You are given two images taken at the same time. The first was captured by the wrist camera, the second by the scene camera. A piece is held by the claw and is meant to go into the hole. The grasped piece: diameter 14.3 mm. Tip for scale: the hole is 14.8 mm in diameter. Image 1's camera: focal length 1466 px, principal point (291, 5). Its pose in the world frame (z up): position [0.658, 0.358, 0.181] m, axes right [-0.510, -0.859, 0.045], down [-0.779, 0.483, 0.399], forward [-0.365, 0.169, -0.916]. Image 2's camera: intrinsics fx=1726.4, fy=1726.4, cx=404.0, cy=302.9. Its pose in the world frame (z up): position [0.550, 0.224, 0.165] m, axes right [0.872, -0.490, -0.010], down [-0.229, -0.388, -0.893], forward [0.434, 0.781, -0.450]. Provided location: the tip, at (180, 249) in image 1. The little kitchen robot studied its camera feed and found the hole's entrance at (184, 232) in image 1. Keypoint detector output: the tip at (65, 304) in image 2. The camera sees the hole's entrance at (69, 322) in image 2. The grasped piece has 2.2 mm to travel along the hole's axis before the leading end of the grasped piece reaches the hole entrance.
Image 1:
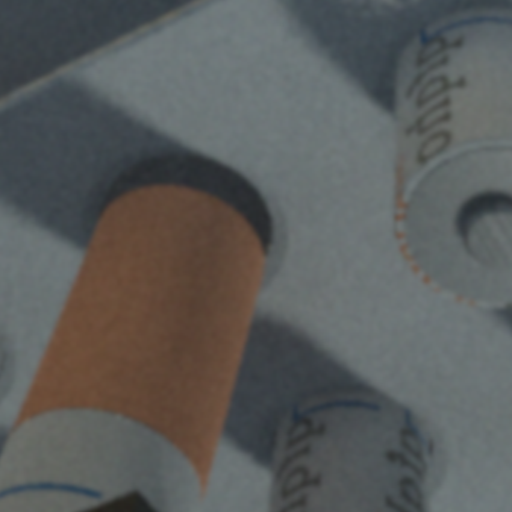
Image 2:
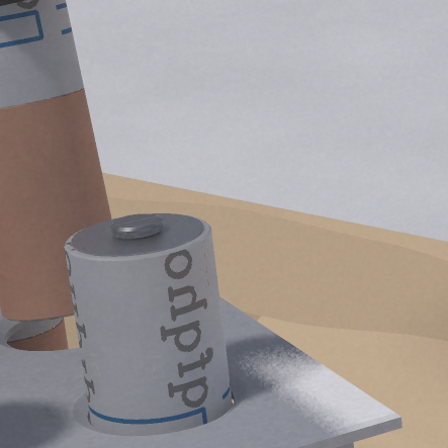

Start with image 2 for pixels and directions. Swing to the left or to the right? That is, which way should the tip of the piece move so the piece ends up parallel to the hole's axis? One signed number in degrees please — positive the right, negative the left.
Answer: -4

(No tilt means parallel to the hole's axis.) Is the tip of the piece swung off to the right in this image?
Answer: Yes.

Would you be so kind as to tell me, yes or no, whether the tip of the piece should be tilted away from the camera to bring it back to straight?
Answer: Yes

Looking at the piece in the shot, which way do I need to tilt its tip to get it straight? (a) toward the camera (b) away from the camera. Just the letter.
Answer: b
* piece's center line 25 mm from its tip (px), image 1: (97, 493)
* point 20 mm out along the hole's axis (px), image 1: (147, 397)
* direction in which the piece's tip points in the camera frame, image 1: [0.17, -0.53, 0.83]
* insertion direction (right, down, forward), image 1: [0.07, -0.46, 0.88]
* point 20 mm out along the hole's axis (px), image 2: (43, 153)
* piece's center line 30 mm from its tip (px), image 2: (7, 43)
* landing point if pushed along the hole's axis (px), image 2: (68, 322)
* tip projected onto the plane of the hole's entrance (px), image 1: (184, 233)

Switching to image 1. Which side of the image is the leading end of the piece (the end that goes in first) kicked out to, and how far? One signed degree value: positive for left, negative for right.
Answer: -4°

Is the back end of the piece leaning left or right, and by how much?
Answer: Left, 4°
